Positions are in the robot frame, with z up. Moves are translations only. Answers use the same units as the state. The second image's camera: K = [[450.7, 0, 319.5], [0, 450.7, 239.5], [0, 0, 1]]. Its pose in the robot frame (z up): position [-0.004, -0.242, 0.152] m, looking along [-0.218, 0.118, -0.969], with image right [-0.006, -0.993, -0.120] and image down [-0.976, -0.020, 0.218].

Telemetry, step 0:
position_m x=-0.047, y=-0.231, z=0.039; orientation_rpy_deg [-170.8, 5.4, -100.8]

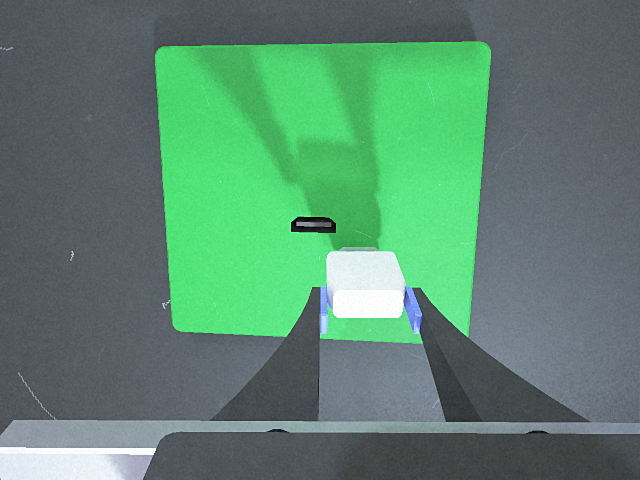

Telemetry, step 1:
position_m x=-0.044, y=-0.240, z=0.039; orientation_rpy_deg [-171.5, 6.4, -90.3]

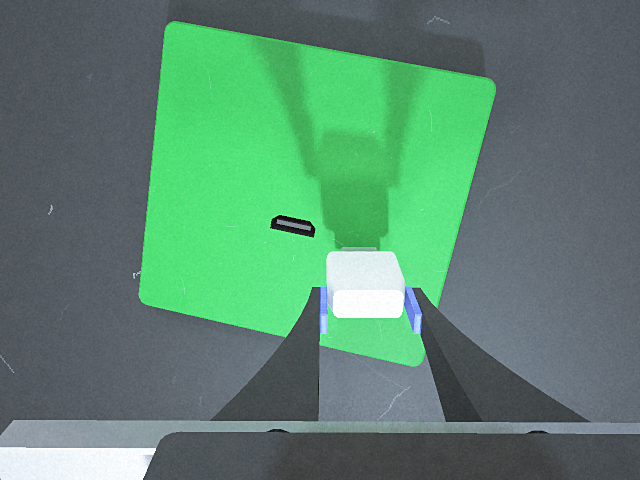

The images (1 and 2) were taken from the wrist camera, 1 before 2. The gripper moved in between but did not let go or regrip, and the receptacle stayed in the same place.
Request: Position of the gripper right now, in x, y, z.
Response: x=-0.044, y=-0.240, z=0.039
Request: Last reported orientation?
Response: [-171.5, 6.4, -90.3]
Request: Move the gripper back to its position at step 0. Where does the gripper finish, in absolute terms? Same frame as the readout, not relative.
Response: x=-0.047, y=-0.231, z=0.039
